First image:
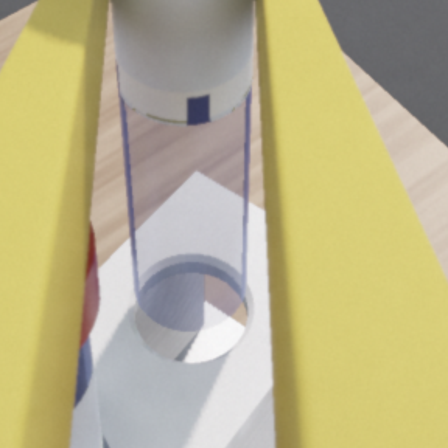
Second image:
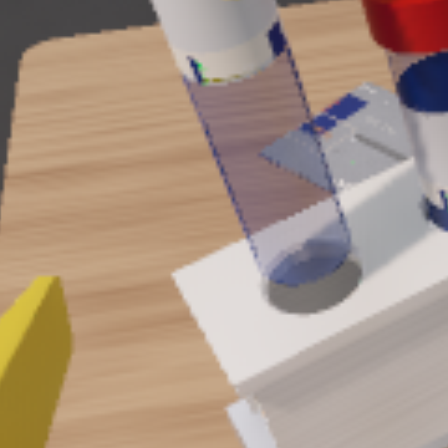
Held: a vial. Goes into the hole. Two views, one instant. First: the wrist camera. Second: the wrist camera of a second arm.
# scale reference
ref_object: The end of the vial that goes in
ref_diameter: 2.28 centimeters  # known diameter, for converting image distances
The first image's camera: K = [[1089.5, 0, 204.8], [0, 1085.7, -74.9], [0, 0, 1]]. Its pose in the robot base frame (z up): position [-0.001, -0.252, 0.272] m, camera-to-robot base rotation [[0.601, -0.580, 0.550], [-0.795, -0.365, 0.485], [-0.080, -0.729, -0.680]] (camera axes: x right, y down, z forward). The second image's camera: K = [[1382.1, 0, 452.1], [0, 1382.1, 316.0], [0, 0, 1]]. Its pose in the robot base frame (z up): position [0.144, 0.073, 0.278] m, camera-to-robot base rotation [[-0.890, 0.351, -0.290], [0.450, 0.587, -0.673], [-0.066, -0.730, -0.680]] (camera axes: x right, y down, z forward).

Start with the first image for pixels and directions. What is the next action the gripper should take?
It's lined up and straight, so push it straight in.
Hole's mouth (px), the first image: [191, 306]
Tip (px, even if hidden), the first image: [190, 283]
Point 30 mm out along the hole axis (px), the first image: [189, 213]
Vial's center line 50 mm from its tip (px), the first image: [185, 111]
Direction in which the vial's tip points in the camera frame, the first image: [0.01, 0.80, 0.60]
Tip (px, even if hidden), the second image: [304, 252]
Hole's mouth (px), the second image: [312, 275]
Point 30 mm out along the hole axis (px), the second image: [278, 181]
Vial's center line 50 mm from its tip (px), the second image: [244, 83]
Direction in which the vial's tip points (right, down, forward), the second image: [0.18, 0.68, 0.72]
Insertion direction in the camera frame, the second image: [0.18, 0.68, 0.71]
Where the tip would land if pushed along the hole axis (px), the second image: [313, 275]
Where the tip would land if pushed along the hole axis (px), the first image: [190, 306]
